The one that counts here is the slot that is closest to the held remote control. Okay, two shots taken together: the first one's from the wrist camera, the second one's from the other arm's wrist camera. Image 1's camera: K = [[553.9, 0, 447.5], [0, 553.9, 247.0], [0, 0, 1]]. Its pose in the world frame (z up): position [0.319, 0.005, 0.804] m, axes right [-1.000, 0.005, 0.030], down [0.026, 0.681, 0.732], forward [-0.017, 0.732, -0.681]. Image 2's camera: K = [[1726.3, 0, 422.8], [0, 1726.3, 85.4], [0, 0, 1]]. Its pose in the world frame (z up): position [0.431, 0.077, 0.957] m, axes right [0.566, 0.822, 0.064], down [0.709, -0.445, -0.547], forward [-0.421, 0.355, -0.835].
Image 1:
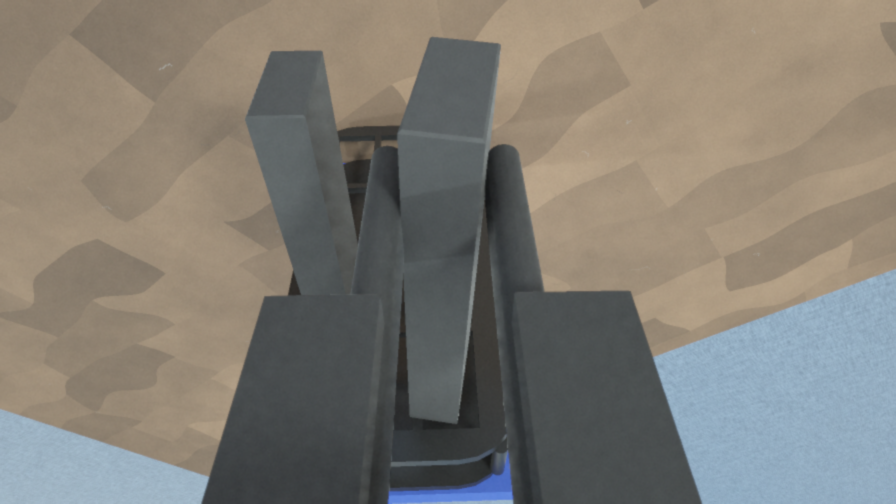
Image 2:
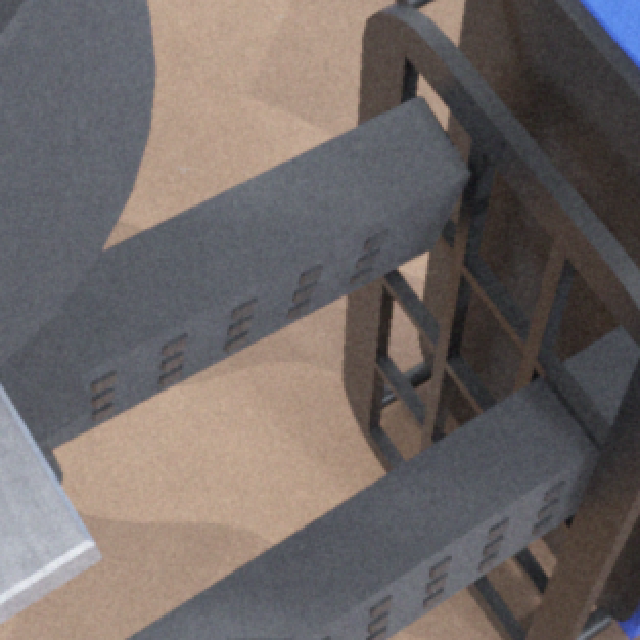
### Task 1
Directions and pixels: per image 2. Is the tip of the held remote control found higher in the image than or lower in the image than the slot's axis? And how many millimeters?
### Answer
2.5 mm lower
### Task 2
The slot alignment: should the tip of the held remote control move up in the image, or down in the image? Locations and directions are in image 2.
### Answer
Up
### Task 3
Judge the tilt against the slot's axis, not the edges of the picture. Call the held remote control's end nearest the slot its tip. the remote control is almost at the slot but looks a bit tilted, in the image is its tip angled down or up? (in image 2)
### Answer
its tip is angled down.
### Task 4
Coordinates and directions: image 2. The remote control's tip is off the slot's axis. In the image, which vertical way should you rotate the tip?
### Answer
Up
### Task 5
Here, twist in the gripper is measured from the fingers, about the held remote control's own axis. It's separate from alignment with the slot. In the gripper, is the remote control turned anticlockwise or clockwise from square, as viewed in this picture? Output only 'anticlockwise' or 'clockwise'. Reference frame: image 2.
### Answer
clockwise
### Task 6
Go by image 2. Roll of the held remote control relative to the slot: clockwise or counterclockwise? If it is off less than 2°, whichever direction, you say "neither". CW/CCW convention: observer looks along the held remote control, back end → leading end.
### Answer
Clockwise
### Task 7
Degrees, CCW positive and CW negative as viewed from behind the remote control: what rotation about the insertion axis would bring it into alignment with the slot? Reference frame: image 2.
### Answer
10°
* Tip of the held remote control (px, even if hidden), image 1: [441, 373]
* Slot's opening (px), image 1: [449, 376]
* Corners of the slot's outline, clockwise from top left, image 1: [422, 331], [472, 330], [479, 428], [422, 429]
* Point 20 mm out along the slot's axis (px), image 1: [448, 345]
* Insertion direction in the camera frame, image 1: [0.01, 0.68, 0.73]
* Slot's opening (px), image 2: [430, 156]
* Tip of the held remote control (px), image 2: [429, 174]
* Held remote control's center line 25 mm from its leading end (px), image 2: [301, 239]
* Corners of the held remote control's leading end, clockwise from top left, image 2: [424, 98], [471, 171], [434, 243], [392, 176]
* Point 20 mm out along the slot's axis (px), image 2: [331, 212]
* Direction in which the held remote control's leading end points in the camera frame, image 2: [0.84, -0.41, 0.35]
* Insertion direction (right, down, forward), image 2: [0.82, -0.45, 0.35]
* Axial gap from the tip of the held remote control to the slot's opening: 1.9 mm
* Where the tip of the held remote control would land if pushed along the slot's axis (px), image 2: [438, 169]
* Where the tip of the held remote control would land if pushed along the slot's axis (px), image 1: [441, 376]
